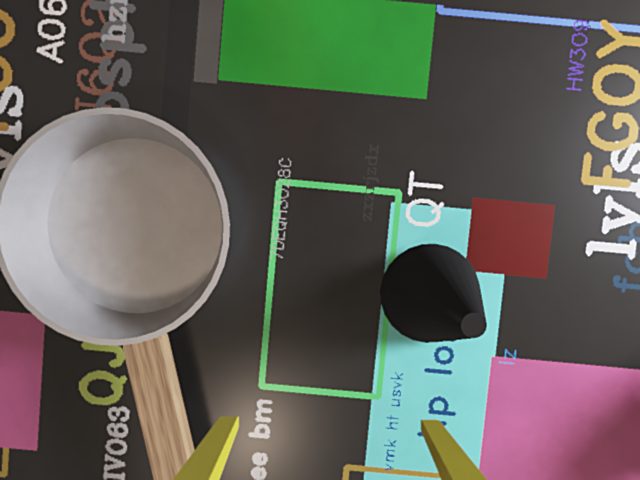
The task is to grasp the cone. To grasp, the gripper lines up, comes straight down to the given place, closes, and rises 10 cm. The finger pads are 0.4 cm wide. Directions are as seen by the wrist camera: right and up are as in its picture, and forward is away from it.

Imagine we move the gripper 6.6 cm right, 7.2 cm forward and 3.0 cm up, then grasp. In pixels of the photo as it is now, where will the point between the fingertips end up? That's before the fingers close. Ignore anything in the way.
(456, 309)

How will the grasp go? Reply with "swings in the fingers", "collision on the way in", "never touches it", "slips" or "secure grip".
secure grip
